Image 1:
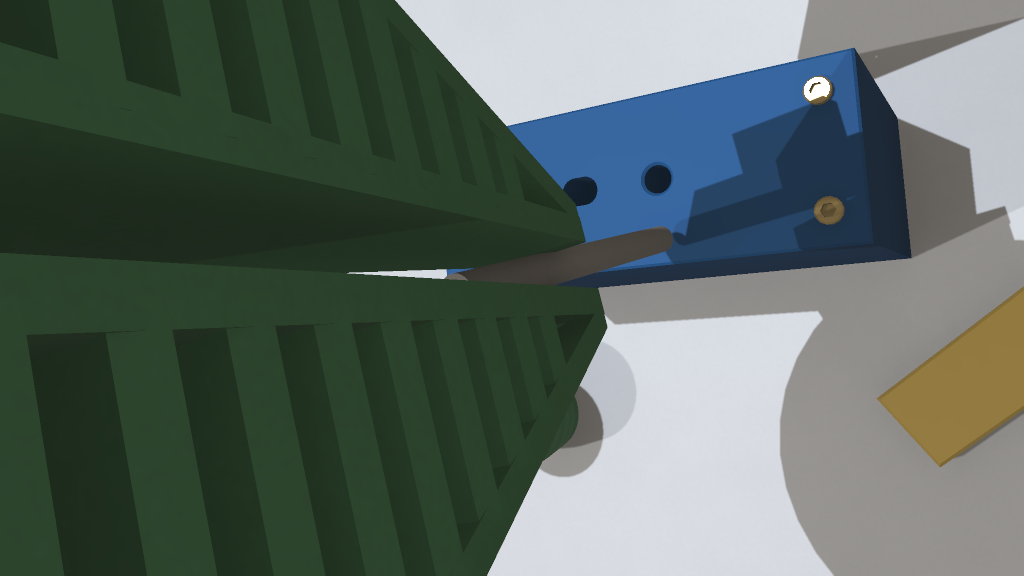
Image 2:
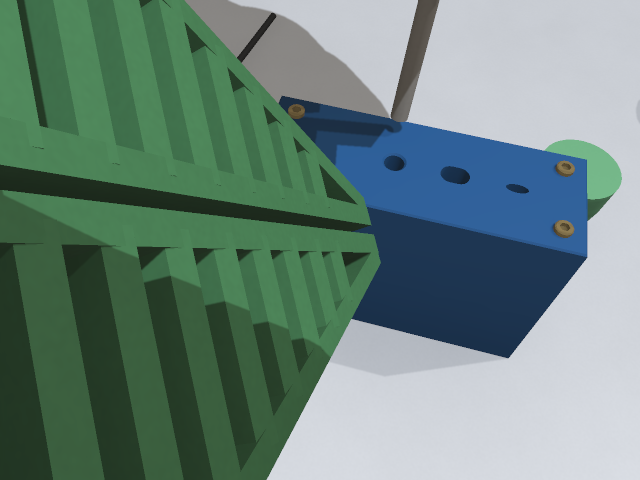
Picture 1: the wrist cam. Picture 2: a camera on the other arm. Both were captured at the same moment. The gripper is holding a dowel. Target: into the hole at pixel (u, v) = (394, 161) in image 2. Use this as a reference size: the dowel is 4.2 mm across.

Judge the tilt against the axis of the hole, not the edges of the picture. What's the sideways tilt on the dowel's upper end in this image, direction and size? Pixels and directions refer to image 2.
Right, 2°
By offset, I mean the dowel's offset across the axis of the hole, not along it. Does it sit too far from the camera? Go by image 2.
Yes.
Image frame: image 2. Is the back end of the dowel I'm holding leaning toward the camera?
No.
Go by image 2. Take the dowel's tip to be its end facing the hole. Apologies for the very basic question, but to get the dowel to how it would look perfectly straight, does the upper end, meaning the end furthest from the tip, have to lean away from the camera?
No
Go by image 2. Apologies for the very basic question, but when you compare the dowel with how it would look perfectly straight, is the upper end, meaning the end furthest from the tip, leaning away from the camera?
Yes
